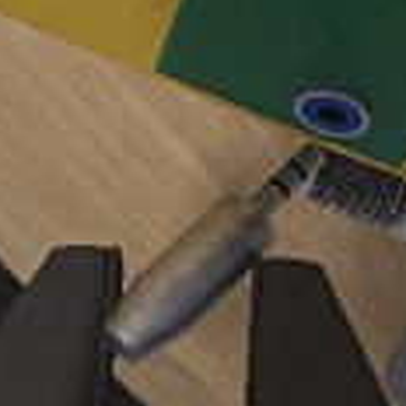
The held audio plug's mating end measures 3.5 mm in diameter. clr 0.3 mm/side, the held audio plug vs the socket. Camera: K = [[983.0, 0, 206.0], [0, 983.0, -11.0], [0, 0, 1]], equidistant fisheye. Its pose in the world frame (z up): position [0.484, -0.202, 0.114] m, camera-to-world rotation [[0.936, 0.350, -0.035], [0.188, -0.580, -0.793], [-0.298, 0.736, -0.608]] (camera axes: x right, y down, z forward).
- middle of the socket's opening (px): (331, 114)
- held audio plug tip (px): (316, 150)
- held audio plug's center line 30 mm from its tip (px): (157, 308)
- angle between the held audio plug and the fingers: 38.1 degrees
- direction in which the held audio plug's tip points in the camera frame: [0.66, -0.52, 0.54]
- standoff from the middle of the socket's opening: 6 mm
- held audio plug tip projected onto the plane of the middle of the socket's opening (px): (327, 113)
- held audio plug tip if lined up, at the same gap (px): (321, 151)
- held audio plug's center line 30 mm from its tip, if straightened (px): (252, 365)
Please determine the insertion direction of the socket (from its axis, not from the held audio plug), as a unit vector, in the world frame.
[0.00, 0.00, -1.00]
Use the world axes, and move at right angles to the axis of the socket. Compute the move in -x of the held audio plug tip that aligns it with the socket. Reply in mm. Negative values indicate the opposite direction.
-1
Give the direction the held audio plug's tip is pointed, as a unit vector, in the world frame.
[0.41, -0.01, -0.91]
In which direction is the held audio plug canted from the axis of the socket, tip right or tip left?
right
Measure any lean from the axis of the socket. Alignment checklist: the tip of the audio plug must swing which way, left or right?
left
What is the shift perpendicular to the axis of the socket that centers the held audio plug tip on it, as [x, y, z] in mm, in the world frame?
[0.6, 0.2, 0.0]
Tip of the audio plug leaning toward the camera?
No
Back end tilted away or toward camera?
toward
